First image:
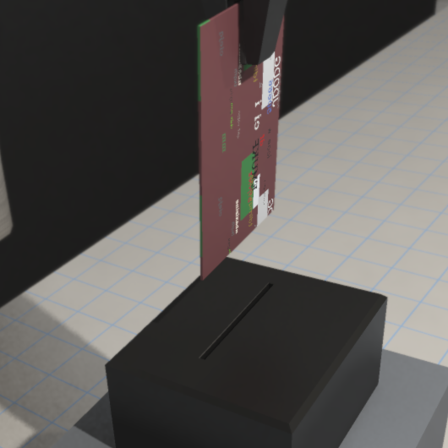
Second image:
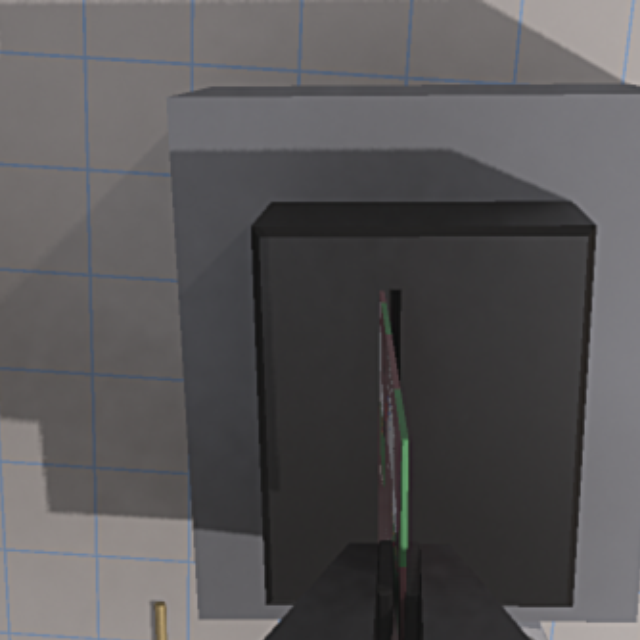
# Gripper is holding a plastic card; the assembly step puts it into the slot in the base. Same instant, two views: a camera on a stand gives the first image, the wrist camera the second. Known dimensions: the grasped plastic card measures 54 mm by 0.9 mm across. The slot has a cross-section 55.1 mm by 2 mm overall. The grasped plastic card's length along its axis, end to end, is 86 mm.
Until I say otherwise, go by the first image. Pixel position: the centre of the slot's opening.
(238, 318)

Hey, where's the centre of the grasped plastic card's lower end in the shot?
(239, 243)

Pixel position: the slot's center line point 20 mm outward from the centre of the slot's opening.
(238, 273)

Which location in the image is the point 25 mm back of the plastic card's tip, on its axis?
(240, 181)

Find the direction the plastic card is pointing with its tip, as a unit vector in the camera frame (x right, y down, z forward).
[0.10, 0.82, 0.57]

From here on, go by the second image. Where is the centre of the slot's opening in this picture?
(394, 418)

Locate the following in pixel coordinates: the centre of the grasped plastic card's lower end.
(381, 430)

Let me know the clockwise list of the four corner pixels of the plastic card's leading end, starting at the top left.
(379, 298), (384, 298), (382, 551), (377, 552)

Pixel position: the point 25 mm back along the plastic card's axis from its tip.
(385, 475)

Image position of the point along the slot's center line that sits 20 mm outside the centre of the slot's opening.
(393, 446)

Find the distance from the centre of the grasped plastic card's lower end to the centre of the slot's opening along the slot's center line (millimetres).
28.9 mm

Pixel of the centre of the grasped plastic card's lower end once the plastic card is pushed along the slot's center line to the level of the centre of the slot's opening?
(383, 392)

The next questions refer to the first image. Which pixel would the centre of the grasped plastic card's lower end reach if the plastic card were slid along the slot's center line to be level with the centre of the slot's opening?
(240, 309)

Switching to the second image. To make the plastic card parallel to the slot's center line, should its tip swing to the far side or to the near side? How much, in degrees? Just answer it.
Far side, 2°

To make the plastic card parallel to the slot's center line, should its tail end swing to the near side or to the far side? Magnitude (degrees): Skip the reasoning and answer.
Near side, 2°

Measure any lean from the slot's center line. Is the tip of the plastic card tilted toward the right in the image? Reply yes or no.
no

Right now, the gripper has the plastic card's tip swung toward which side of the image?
Left

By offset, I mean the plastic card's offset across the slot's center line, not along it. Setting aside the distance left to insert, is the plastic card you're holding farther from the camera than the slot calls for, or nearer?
Nearer

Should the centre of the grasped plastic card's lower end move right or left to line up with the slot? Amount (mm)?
Right, 2.7 mm
